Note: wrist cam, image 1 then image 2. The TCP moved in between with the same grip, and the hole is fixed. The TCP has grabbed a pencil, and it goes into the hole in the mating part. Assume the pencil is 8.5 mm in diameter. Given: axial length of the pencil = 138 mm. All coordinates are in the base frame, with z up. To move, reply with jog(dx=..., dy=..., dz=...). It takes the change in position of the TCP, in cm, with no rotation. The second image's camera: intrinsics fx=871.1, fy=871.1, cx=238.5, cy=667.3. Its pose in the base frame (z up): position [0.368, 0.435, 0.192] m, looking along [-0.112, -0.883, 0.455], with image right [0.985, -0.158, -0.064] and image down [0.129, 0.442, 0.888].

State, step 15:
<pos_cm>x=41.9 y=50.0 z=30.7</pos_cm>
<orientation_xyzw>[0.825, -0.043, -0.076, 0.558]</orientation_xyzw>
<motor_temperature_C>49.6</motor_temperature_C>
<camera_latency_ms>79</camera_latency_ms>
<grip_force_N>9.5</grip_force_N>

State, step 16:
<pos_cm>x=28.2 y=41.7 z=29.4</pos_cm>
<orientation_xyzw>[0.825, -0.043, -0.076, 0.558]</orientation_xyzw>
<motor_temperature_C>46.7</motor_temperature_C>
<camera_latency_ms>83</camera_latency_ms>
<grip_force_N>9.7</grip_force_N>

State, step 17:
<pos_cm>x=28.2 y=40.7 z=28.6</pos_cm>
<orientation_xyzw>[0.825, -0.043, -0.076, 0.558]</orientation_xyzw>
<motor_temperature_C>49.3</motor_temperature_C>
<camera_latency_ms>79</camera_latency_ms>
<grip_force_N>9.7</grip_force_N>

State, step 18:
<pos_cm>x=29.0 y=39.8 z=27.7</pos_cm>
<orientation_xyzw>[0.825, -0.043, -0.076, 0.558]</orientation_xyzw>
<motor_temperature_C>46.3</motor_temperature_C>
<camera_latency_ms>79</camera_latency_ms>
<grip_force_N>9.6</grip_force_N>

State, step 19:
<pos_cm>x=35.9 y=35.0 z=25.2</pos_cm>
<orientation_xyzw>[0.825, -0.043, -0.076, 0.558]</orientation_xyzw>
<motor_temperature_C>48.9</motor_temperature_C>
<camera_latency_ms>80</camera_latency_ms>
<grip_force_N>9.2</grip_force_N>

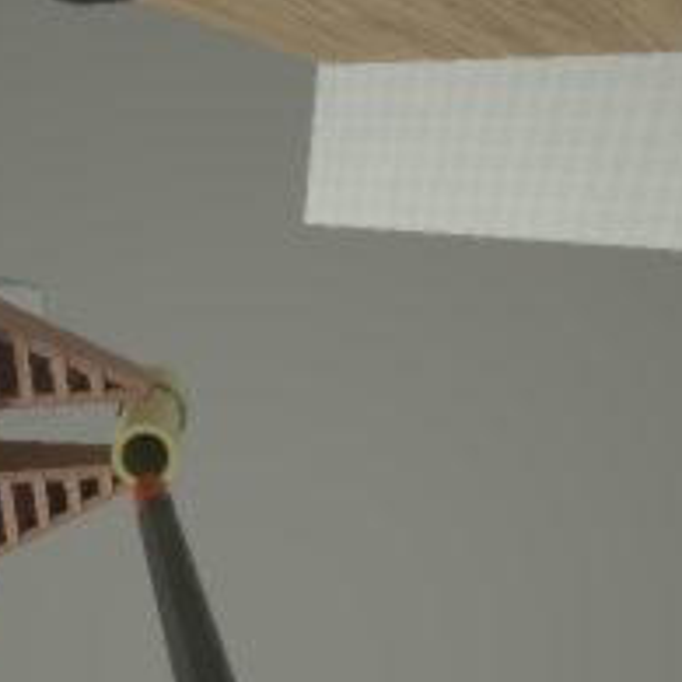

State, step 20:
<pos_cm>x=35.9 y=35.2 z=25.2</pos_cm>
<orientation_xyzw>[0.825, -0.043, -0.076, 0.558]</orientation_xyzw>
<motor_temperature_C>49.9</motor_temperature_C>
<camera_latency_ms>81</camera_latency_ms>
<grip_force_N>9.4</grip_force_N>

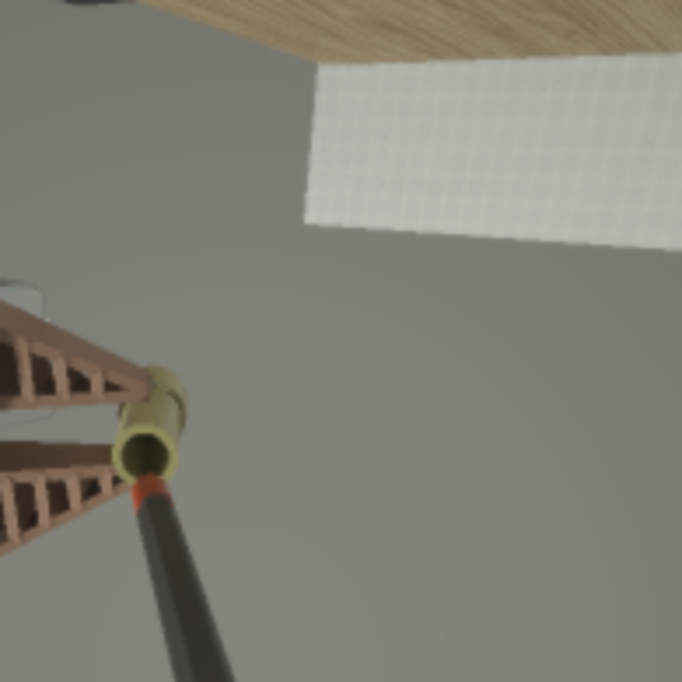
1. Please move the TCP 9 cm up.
jog(dx=0.0, dy=0.0, dz=9.0)
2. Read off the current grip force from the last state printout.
9.4 N
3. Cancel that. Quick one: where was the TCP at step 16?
x=28.2 y=41.7 z=29.4
